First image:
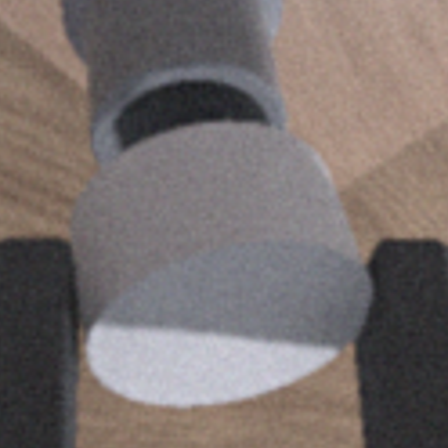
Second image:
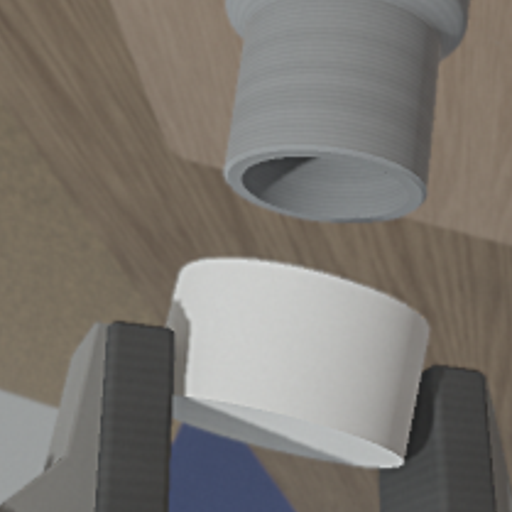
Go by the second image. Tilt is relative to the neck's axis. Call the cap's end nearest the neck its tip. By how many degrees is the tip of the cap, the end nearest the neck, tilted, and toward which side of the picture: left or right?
6° to the right

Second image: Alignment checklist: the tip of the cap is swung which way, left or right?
right

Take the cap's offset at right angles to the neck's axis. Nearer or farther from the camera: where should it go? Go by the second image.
nearer

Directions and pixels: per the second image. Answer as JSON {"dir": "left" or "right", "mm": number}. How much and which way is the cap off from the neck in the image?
{"dir": "left", "mm": 0.6}

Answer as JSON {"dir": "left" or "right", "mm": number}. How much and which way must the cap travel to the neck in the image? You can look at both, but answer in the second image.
{"dir": "right", "mm": 0.6}

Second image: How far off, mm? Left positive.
0.6 mm
